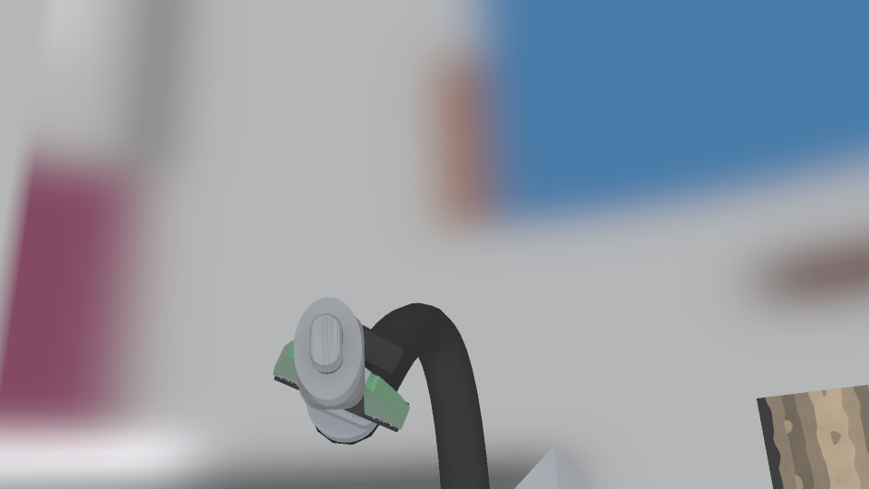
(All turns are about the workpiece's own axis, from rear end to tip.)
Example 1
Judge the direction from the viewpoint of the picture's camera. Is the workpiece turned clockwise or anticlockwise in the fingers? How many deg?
anticlockwise, 25°

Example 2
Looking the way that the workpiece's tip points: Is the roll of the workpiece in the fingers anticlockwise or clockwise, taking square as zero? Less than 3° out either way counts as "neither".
clockwise

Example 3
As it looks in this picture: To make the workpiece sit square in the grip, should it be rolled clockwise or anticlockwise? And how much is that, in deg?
clockwise, 25°

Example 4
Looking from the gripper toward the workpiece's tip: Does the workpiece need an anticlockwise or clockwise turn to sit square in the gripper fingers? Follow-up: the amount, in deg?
anticlockwise, 25°
